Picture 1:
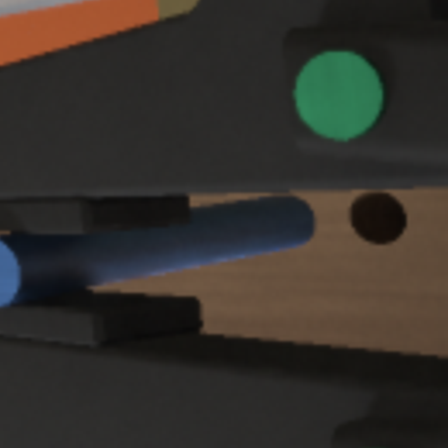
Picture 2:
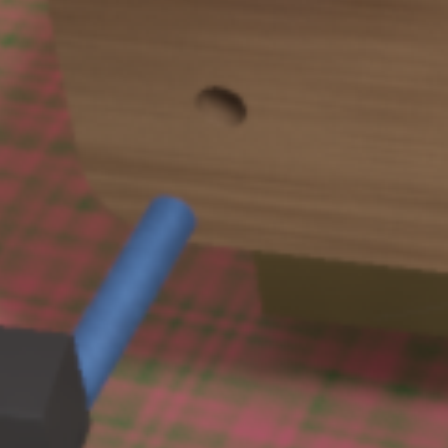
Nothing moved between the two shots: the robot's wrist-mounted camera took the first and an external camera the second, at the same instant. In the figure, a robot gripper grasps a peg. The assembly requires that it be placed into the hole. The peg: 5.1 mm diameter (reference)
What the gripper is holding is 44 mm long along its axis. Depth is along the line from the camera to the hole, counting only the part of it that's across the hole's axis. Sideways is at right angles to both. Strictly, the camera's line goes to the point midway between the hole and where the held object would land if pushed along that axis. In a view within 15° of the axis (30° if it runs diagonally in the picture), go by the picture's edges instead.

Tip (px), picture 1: (287, 220)
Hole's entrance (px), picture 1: (377, 217)
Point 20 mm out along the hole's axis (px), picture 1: (261, 230)
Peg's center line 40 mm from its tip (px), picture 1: (21, 266)
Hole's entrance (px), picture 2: (221, 107)
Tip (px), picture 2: (172, 216)
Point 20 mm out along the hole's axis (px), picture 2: (162, 238)
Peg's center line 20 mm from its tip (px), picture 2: (92, 352)
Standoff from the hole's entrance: 16.1 mm
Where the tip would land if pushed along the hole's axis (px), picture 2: (219, 111)
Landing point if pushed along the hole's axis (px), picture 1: (379, 211)

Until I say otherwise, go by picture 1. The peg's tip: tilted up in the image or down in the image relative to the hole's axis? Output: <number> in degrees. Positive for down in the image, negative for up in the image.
-2

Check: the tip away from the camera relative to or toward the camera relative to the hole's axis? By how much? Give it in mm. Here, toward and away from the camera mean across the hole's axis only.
Toward, 0.3 mm

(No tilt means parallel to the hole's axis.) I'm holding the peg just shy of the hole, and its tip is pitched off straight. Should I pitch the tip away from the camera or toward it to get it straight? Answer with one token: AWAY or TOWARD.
TOWARD
